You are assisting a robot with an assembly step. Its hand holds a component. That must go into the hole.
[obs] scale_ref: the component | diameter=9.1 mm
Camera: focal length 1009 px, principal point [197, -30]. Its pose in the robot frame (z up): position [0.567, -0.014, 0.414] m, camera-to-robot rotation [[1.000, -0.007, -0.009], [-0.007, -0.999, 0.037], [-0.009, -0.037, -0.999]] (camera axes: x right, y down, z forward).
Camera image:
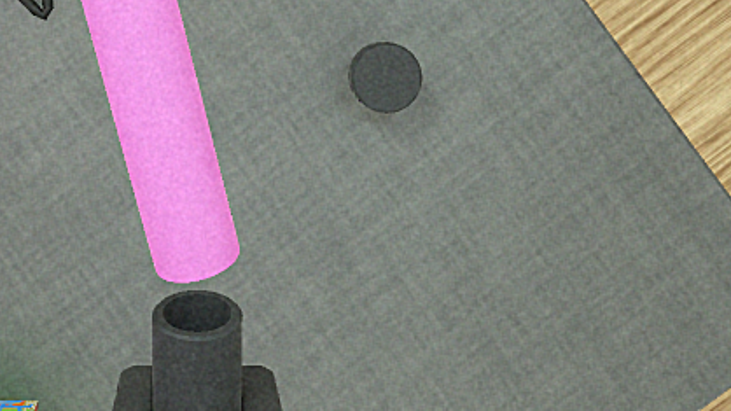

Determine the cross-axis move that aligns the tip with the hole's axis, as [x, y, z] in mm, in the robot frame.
[-0.3, 8.4, -32.1]
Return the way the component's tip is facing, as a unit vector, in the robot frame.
[0.23, -0.94, -0.26]
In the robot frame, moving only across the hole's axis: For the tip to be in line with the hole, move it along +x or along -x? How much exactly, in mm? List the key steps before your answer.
Move right ≈ 0.0 mm, along [1.00, -0.01, -0.01]
Move farther from the camera ≈ 33.2 mm, along [-0.01, 0.25, -0.97]
x: 0.0 × 1.0 + 33.2 × -0.01 = -0.3 mm
Answer: -x, 0.3 mm
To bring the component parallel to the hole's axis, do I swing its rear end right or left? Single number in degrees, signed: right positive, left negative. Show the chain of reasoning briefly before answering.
Tip at [197, 257]
20 mm back along its center line: [151, 81]
If it were straight, that would be at [197, 75]
The difference has a component of 46.7 px left
At about 9.95 px/mm, that's 46.7 / 9.95 = 4.7 mm
Its rear end leans asin(4.7 / 20) = 14° that way, so its tip points right
Answer: 14
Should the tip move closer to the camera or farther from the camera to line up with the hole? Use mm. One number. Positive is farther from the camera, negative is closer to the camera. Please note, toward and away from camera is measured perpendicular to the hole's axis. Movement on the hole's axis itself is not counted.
33.2
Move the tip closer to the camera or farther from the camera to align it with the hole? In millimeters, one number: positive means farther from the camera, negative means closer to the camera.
33.2
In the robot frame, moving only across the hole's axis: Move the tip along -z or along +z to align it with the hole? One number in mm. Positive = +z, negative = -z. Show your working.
Move right ≈ 0.0 mm, along [1.00, -0.01, -0.01]
Move farther from the camera ≈ 33.2 mm, along [-0.01, 0.25, -0.97]
z: 0.0 × -0.01 + 33.2 × -0.97 = -32.2 mm
Answer: -32.2
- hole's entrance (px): [197, 312]
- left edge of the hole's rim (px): [162, 312]
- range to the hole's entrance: 15.2 cm
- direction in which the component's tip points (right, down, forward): [0.23, 0.95, 0.22]
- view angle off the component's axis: 62°
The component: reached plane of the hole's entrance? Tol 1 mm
no
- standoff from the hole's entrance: 26.4 mm
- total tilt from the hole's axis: 14°
